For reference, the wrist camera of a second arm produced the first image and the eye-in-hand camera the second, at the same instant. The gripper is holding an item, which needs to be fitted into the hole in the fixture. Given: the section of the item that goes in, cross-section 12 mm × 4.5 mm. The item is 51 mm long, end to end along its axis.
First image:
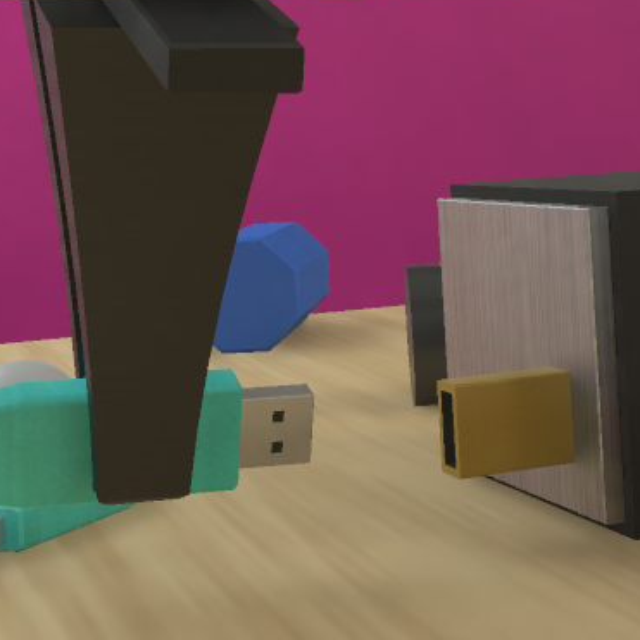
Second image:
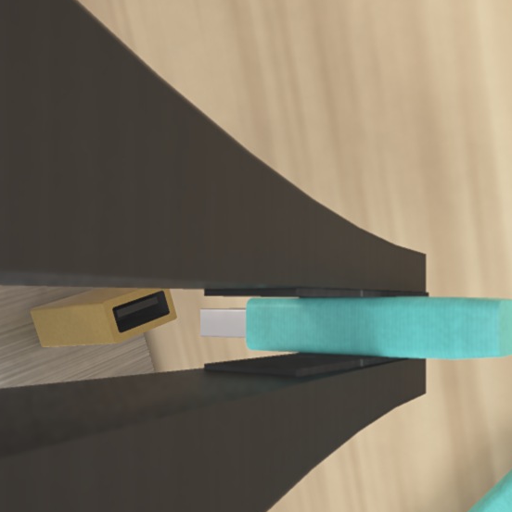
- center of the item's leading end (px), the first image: (309, 423)
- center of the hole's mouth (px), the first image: (448, 429)
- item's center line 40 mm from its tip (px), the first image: (54, 442)
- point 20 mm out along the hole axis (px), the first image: (332, 444)
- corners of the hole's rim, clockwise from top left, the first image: (440, 389), (452, 393), (456, 469), (444, 464)
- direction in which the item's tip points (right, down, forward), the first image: [0.94, -0.02, 0.33]
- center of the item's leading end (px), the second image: (226, 321)
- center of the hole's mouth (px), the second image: (142, 310)
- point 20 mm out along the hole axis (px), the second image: (223, 304)
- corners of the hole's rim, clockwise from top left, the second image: (111, 307), (163, 289), (170, 313), (119, 333)
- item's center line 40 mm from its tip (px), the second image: (443, 325)
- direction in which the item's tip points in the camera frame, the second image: [-0.88, 0.00, 0.47]
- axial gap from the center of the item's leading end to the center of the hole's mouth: 23.0 mm
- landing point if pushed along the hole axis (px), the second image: (131, 327)
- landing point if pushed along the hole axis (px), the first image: (442, 406)

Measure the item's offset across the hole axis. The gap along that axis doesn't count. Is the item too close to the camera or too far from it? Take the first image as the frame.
Too far

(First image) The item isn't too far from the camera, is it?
Yes, it is.

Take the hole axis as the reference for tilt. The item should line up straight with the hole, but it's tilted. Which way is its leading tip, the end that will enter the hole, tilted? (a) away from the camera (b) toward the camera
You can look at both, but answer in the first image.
b

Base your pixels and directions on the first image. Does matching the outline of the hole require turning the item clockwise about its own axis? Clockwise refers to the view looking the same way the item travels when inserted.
no

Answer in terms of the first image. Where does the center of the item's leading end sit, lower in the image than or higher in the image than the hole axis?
higher

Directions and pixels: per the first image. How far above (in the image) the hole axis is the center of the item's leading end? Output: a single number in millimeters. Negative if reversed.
3.8

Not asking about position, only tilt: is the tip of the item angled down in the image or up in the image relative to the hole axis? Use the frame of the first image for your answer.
down

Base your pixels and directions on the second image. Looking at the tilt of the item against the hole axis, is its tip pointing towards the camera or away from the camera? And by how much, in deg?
away, 1 deg
